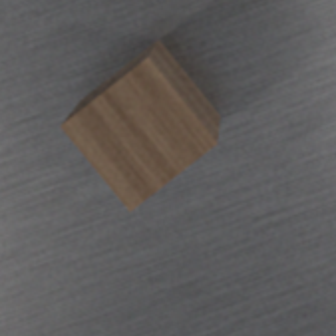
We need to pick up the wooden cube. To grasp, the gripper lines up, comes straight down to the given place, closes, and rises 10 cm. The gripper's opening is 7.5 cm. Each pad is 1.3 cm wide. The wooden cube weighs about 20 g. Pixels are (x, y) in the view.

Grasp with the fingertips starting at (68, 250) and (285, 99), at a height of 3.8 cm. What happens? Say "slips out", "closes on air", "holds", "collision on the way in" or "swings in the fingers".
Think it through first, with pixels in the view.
Way in: clear.
Between the pads: nothing. They close 0.6 cm short of it.
Answer: closes on air
